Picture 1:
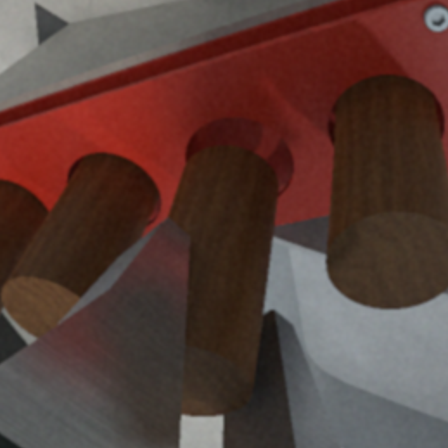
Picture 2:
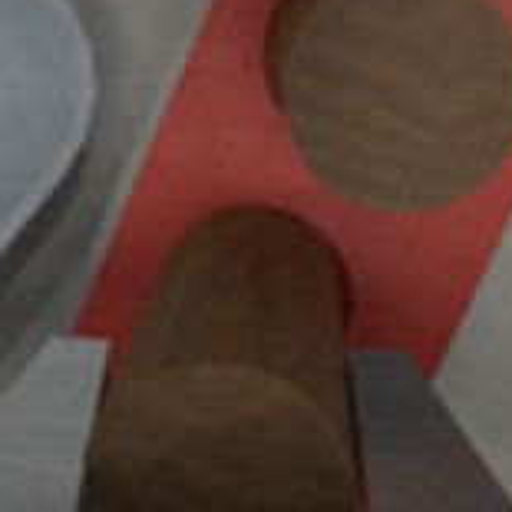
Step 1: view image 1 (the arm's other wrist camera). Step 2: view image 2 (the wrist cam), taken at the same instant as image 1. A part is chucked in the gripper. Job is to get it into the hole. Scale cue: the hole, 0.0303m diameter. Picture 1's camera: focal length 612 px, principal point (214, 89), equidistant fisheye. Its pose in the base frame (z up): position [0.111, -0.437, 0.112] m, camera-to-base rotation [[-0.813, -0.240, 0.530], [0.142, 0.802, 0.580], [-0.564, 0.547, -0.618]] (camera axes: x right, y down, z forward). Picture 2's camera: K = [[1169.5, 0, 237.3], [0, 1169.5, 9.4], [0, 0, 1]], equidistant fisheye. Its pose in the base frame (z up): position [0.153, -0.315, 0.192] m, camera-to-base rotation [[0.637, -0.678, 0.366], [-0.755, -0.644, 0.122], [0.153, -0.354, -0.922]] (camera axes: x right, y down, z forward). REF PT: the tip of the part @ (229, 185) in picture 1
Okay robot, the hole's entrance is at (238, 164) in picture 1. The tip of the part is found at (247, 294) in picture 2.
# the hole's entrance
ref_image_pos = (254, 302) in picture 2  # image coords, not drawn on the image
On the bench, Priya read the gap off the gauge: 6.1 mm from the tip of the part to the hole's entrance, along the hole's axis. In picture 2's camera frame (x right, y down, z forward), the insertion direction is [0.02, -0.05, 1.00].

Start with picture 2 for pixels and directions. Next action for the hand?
Tilt the part's back end 2° right, pivoting on its tip. Move the part 3.0 mm away from the camera. Then guide it straight in.
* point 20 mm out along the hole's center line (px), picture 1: (225, 211)
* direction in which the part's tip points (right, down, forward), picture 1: [0.16, -0.49, 0.85]
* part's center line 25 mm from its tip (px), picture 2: (238, 354)
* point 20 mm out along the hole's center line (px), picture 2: (253, 345)
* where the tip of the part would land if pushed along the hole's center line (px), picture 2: (248, 283)
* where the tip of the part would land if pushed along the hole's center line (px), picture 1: (233, 172)
